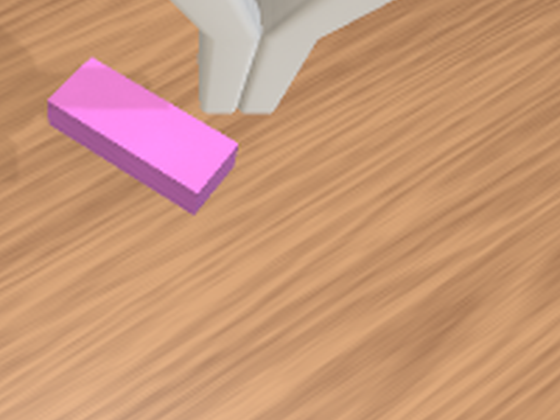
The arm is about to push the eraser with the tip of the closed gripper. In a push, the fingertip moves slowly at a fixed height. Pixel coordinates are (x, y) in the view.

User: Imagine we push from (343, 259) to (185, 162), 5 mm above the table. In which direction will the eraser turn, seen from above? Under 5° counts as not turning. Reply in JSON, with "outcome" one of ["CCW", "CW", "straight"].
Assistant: {"outcome": "straight"}
